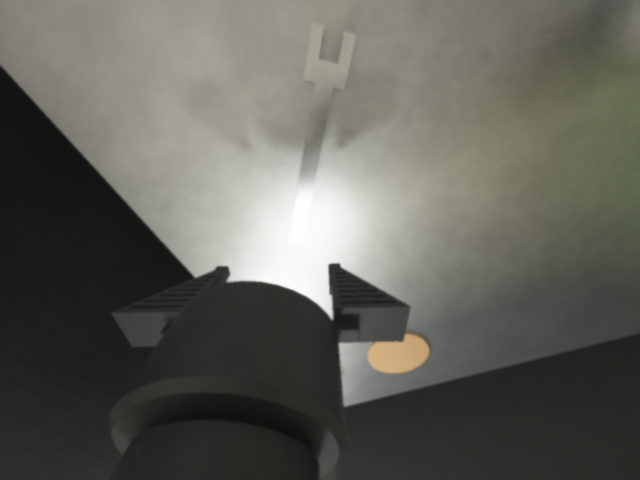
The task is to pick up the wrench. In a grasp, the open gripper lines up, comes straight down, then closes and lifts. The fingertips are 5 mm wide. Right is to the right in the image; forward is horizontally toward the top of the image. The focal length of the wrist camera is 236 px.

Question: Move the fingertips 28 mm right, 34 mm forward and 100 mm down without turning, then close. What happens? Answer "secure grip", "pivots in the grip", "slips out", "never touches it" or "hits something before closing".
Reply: secure grip
